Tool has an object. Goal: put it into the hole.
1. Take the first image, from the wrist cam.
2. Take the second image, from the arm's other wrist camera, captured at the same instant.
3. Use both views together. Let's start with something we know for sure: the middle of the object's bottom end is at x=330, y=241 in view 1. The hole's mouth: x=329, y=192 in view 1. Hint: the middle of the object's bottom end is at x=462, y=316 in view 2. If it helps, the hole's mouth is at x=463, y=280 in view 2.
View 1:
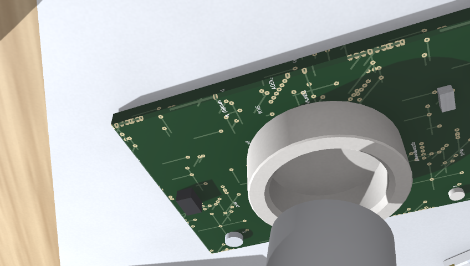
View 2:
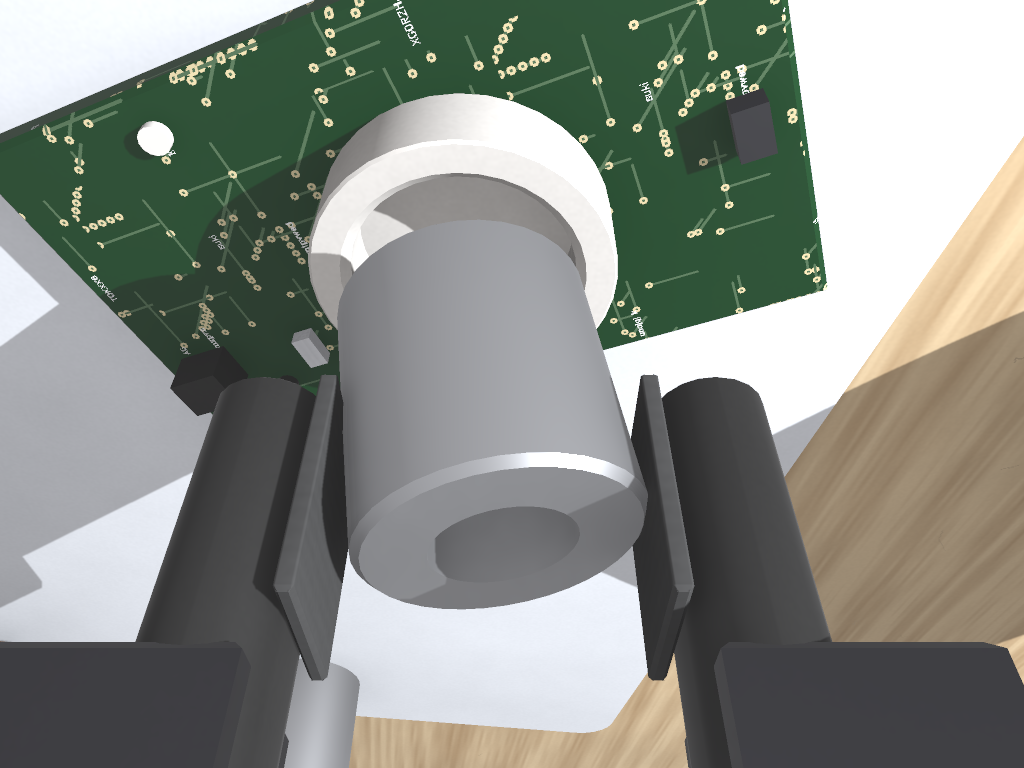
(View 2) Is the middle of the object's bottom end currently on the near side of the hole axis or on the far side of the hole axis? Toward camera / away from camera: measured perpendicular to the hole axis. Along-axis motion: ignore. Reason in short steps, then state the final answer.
View 2: leading end at x=462, y=316, hole at x=463, y=280
View 1: leading end at x=330, y=241, hole at x=329, y=192
Let g be the gap along the axis, d the offset away from view 2's camera, and s the offset to the right in view 2
s ≈ 0.2 mm
In view 2 it looks 4.3 mm out along the axis: 0.63 g + 0.78 d = 4.3
In view 1 it looks 11.9 mm out along the axis: 0.8 g - 0.58 d - 0.19 s = 11.9
Solving: g = 11.9 mm, d = -4.1 mm
Answer: Near side
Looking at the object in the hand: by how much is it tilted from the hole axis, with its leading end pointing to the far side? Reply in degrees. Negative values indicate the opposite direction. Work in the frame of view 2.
-5
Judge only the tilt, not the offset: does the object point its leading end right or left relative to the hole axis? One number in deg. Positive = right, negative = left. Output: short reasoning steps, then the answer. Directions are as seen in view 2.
Leading end at x=462, y=316
30 mm back along its center line: x=501, y=534
If it were straight, that would be at x=449, y=522
The difference has a component of 53.4 px right
At about 10.24 px/mm, that's 53.4 / 10.24 = 5.2 mm
Its rear end leans asin(5.2 / 30) = 10° that way, so its leading end points left
Answer: -10
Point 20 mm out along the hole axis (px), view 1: x=340, y=261
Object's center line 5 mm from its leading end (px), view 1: x=330, y=258
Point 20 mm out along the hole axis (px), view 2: x=456, y=387
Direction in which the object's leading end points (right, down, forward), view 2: [-0.17, -0.77, 0.61]
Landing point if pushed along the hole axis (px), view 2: x=466, y=256
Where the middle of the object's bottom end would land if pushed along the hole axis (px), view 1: x=324, y=202
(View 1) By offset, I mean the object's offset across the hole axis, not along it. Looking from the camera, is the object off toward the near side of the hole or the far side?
Far side
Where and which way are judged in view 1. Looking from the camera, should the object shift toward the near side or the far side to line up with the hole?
Near side
